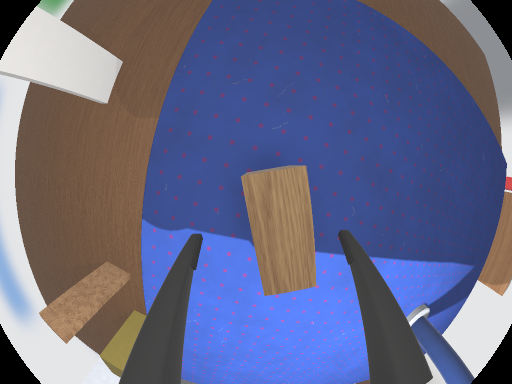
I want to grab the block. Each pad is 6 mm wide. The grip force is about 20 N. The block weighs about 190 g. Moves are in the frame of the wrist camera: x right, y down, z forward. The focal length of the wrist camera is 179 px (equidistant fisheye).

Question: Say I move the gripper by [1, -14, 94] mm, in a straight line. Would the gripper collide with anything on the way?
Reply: Yes.
